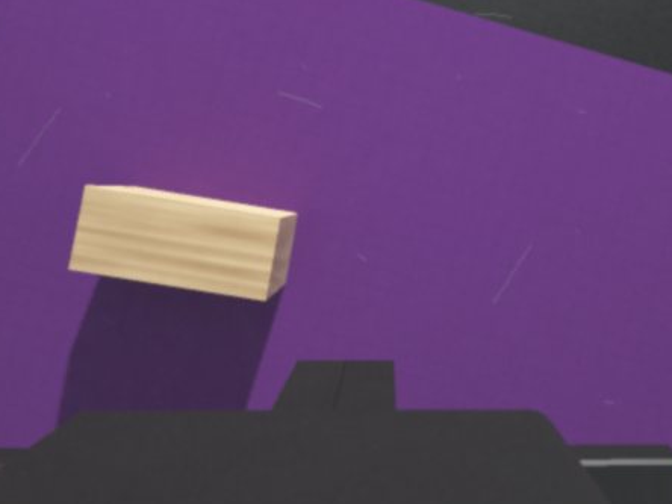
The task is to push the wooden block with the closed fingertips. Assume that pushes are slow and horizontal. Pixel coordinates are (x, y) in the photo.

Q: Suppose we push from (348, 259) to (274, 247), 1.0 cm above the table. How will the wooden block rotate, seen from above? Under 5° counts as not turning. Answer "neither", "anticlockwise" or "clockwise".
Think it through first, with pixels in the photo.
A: In the photo, it goes mostly left.
The center of mass is at (194, 238). Projected to the push's height, it's at (204, 236).
The push's line passes through the center of mass.
Pushing left, through the center of mass, slides it with almost no turn.
Answer: neither
